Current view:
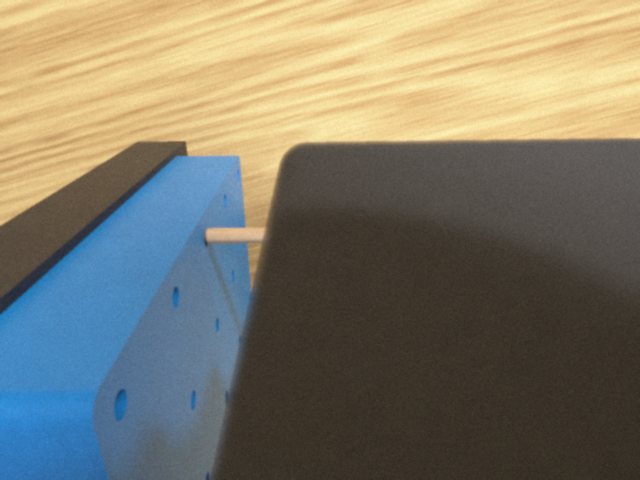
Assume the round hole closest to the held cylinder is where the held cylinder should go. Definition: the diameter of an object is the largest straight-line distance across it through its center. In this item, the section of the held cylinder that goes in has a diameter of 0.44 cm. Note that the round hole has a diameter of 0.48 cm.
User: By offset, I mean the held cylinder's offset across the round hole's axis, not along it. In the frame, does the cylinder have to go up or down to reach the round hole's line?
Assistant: It has to go down in the frame.
